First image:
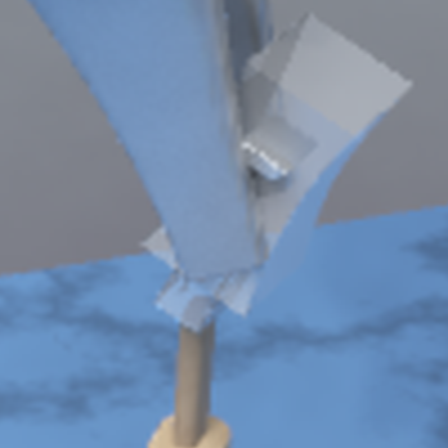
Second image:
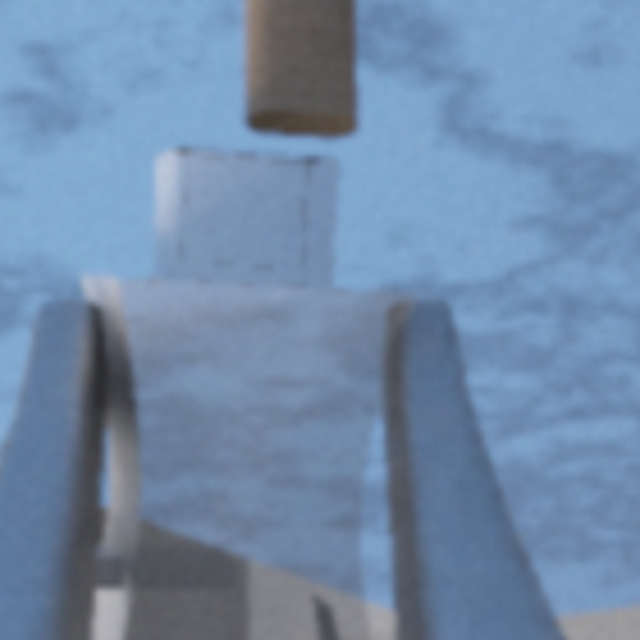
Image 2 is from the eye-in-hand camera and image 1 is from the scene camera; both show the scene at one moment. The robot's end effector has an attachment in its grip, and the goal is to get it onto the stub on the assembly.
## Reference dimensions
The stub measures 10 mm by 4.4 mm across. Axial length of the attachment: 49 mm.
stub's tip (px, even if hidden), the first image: (199, 308)
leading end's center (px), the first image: (192, 303)
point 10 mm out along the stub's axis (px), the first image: (202, 254)
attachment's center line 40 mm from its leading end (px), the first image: (305, 116)
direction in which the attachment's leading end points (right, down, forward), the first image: [-0.35, 0.69, 0.63]
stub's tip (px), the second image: (302, 124)
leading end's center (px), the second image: (247, 155)
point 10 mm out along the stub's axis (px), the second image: (303, 228)
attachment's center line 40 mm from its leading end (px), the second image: (225, 610)
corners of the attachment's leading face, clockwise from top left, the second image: (155, 153), (175, 146), (342, 157), (312, 164)
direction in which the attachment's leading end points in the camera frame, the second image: [0.05, -1.00, -0.08]
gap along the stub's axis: 3.3 mm
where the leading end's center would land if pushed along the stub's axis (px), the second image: (247, 122)
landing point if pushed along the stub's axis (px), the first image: (191, 321)
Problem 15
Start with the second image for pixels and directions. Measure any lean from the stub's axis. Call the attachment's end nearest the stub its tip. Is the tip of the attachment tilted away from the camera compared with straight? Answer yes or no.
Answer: no
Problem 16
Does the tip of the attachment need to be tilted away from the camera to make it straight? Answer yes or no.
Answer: yes
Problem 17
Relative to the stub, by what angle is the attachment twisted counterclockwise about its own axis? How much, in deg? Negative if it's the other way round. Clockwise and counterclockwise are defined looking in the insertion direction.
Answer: -8
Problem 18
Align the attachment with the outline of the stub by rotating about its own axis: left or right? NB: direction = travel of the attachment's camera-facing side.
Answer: left
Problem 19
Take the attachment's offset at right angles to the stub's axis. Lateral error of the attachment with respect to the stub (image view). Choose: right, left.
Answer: Left
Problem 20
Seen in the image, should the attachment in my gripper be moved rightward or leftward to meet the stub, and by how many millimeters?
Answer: Rightward, 4.8 mm
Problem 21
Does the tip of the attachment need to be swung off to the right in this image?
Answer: No.
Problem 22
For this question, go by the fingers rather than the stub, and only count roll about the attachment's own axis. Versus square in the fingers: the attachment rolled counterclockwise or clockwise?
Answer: clockwise
